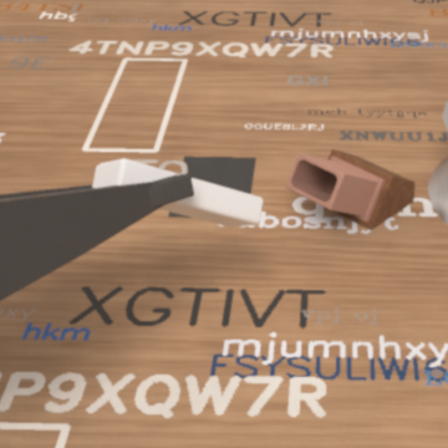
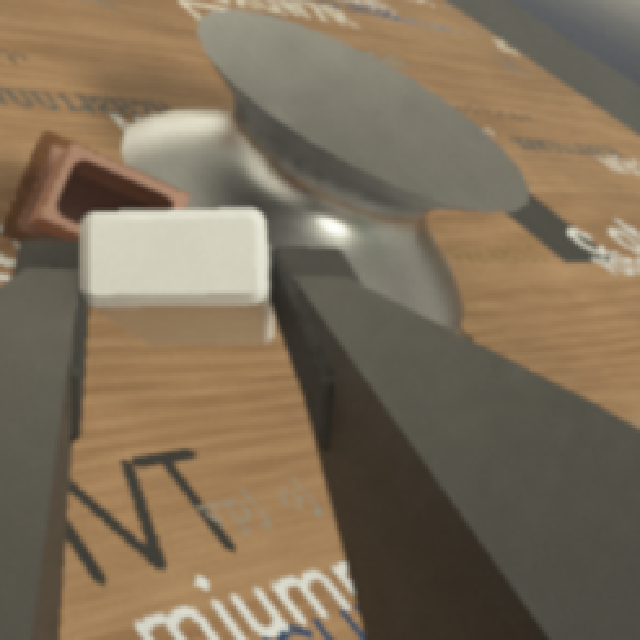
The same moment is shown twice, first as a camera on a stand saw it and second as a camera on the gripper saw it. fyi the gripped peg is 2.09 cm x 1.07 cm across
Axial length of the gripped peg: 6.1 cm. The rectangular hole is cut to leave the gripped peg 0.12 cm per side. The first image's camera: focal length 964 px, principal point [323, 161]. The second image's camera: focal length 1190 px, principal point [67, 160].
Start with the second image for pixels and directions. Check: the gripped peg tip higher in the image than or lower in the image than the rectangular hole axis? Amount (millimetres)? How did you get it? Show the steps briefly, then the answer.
Tip at [206, 311], rectangular hole at [115, 206]
Gap along the axis ≈ 53.8 mm
Pushed straight in, it lands at [147, 303]
Its miss has a component of 96.5 px down in the image
Scale that way ≈ 4.88 px/mm
Offset = 96.5 / 4.88 = 19.8 mm
Answer: 19.8 mm lower

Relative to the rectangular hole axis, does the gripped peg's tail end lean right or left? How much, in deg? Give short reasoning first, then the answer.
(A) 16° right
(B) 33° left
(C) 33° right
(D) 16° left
Tip at [206, 311]
50 mm back along its center line: [179, 269]
If it were straight, that would be at [301, 325]
The difference has a component of 116.0 px left
At about 8.2 px/mm, that's 116.0 / 8.2 = 14.1 mm
Its tail end leans asin(14.1 / 50) = 16° that way, so its tip points right
Answer: D

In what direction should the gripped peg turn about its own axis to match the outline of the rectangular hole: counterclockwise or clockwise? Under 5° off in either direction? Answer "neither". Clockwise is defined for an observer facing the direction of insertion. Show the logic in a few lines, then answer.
Across its tip, its midline runs from [149, 312] to [264, 311]
Matched to the rectangular hole, that would run from [153, 289] to [260, 334]
So it's rolled about 23° counterclockwise
Answer: clockwise

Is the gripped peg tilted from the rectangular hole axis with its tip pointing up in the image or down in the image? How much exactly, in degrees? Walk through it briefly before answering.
Tip at [206, 311]
50 mm back along its center line: [179, 269]
If it were straight, that would be at [301, 325]
The difference has a component of 55.2 px up in the image
At about 8.44 px/mm, that's 55.2 / 8.44 = 6.5 mm
Its tail end leans asin(6.5 / 50) = 7° that way, so its tip points down in the image
Answer: 7° down

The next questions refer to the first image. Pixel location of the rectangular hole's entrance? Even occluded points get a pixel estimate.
[313, 180]

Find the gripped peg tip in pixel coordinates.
[247, 213]

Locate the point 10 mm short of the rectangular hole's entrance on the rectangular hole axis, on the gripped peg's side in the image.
[300, 177]

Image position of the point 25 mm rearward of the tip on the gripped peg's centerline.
[193, 198]

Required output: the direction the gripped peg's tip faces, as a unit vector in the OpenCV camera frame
[0.76, 0.25, 0.60]

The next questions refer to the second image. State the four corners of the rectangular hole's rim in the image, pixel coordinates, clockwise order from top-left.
[76, 154], [178, 200], [154, 258], [51, 212]

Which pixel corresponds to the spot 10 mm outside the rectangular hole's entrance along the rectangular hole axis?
[123, 203]

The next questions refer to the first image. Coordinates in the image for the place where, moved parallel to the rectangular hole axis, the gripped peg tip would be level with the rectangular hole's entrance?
[324, 225]

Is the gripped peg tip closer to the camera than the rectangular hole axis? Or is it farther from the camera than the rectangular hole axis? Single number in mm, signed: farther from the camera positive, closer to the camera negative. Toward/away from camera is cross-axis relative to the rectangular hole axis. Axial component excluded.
-9.9

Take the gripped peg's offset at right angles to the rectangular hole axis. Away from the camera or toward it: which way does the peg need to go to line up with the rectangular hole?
away
